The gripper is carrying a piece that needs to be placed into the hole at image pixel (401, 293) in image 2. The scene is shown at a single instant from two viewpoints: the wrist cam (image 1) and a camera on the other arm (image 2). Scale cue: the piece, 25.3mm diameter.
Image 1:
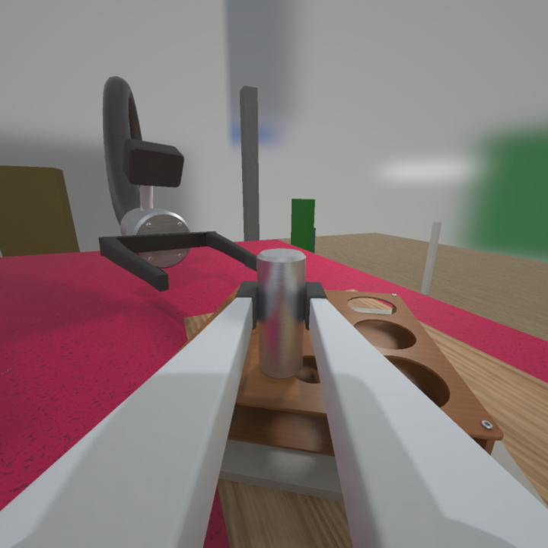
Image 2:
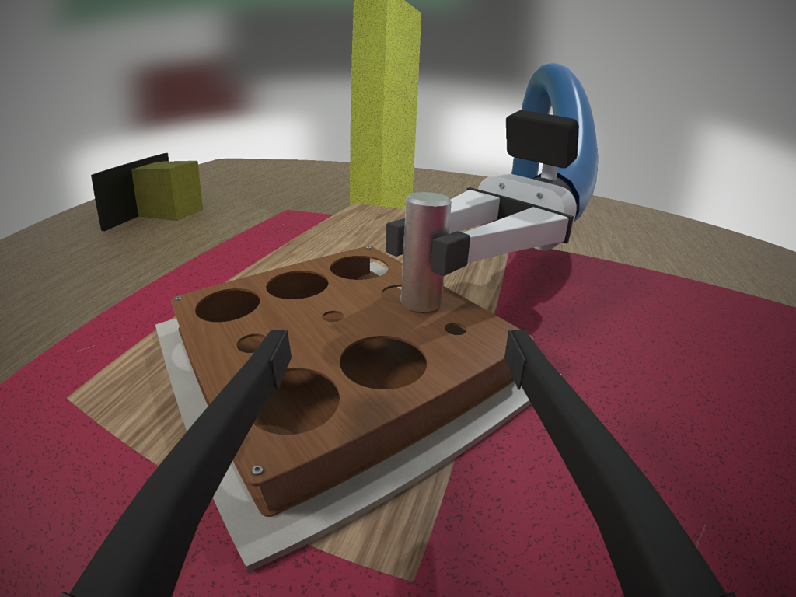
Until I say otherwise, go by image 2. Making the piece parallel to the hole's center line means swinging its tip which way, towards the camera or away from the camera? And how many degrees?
0°
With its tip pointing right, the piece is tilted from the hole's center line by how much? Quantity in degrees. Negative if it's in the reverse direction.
0
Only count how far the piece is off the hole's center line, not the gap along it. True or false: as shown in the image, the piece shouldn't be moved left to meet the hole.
False
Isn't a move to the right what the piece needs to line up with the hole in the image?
No
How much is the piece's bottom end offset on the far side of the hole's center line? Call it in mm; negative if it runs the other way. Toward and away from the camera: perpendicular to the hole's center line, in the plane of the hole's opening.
-13
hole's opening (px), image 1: (311, 368)
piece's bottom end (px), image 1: (280, 366)
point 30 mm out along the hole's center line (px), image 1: (313, 321)
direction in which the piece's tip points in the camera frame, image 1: [0.00, 0.96, 0.28]
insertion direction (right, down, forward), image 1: [-0.01, 0.96, 0.28]
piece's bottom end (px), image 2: (420, 304)
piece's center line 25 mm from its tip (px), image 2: (423, 267)
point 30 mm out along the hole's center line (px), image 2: (403, 250)
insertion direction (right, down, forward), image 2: [-0.04, 0.88, 0.48]
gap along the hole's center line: 0 mm
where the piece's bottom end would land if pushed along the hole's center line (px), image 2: (420, 304)
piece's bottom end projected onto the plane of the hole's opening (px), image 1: (280, 366)
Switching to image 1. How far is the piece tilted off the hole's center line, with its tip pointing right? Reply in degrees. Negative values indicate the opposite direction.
0
